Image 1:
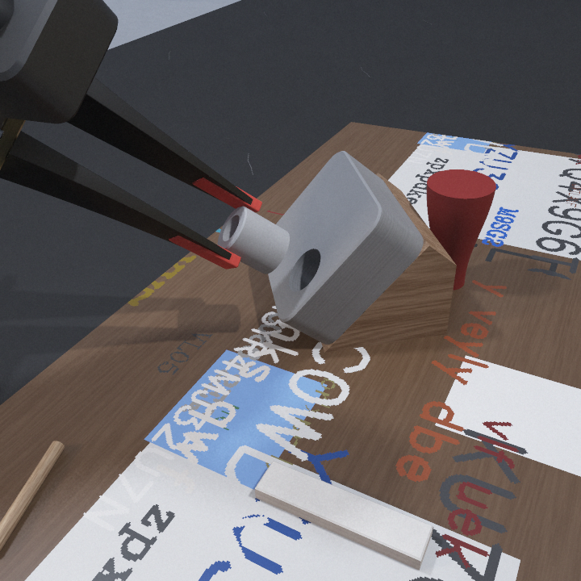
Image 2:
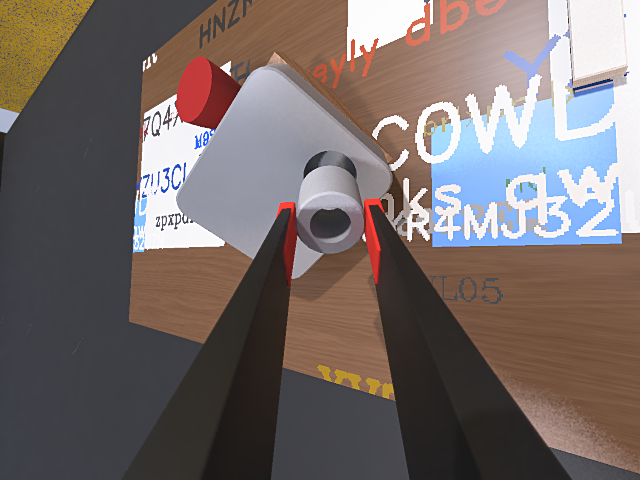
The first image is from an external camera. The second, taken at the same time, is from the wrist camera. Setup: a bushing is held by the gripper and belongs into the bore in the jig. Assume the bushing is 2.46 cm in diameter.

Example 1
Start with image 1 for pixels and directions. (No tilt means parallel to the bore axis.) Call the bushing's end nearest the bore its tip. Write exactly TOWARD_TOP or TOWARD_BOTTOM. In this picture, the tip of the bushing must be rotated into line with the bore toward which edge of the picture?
TOWARD_BOTTOM
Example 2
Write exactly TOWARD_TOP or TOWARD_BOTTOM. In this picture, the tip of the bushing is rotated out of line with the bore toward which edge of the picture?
TOWARD_TOP
